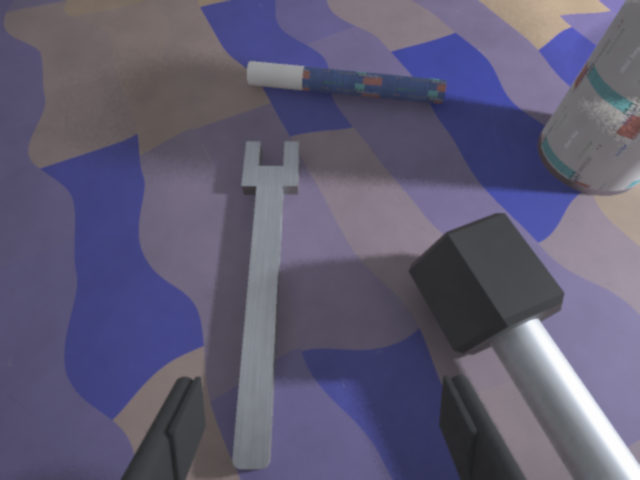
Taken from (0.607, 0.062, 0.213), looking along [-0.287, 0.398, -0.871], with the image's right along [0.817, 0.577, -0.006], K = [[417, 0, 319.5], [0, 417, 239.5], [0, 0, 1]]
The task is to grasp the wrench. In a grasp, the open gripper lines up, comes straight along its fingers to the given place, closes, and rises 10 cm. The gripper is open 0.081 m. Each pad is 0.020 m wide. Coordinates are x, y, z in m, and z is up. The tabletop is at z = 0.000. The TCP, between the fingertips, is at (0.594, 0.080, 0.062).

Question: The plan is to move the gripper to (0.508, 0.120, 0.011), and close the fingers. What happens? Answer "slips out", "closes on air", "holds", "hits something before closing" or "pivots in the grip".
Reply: holds

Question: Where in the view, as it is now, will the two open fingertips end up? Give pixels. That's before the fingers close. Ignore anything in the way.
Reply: (162, 256) and (309, 255)
